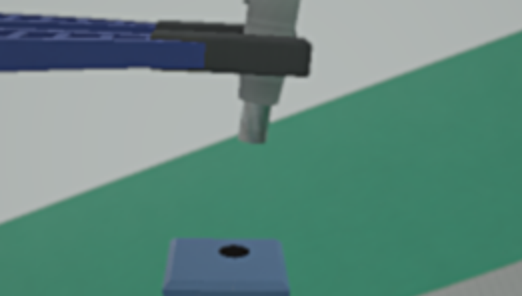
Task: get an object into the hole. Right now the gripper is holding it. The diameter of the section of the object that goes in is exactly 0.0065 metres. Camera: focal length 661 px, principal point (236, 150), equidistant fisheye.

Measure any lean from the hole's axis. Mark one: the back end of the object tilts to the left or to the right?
right
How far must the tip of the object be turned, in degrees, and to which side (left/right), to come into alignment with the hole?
7 degrees, right
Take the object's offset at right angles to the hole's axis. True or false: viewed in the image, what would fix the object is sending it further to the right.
False
